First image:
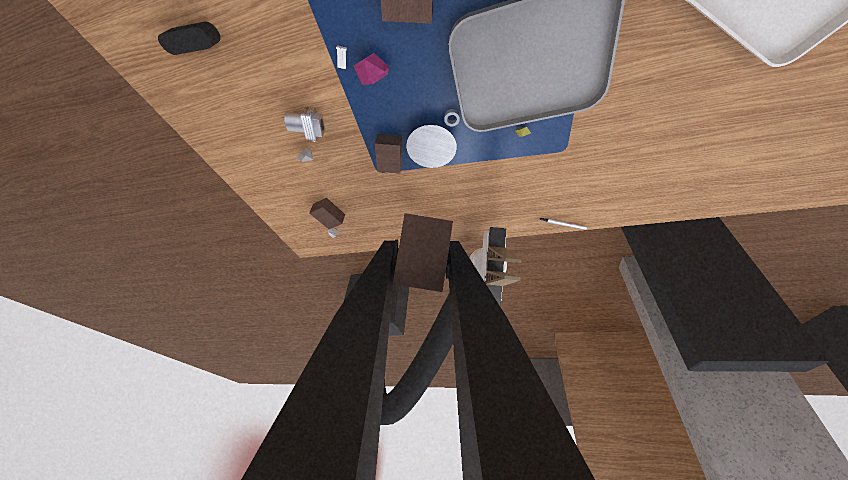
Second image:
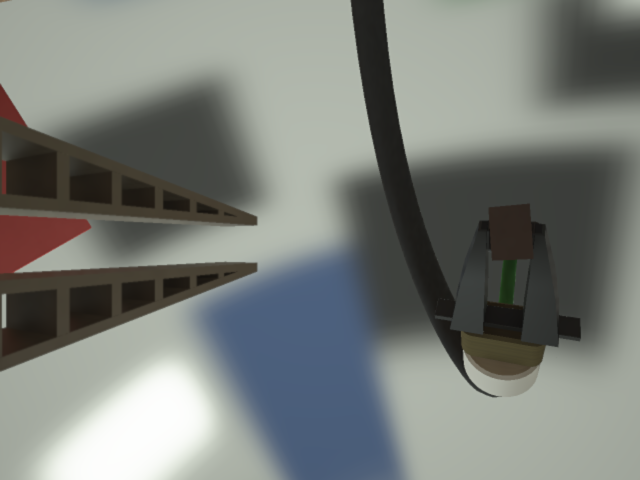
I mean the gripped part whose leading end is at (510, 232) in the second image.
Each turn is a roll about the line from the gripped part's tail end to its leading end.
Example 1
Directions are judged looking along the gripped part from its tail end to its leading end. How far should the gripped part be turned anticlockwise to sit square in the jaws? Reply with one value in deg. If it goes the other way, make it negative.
+9

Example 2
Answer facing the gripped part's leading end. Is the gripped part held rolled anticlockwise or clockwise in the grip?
Anticlockwise
